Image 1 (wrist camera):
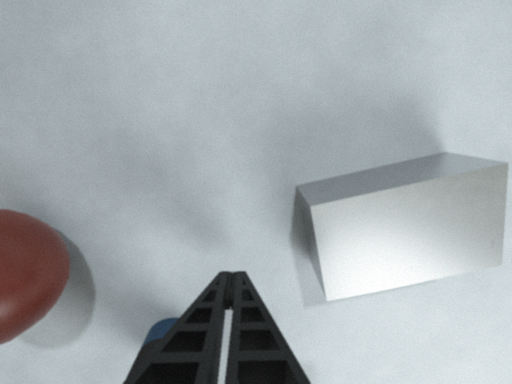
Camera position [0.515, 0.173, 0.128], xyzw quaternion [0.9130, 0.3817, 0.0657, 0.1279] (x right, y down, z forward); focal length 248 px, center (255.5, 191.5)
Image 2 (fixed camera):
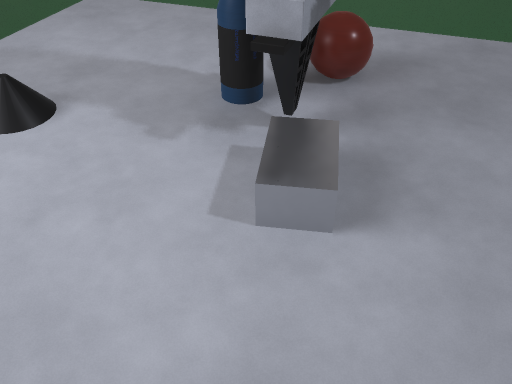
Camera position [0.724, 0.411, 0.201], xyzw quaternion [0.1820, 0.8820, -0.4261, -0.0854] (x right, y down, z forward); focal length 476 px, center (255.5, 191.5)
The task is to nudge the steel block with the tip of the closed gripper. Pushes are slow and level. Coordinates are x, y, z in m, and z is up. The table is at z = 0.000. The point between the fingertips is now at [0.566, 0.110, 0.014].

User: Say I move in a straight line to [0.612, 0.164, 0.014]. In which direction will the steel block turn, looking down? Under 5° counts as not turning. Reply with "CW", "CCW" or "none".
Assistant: CCW

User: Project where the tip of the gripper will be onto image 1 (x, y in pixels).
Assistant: [366, 266]

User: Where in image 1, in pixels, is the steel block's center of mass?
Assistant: [389, 221]
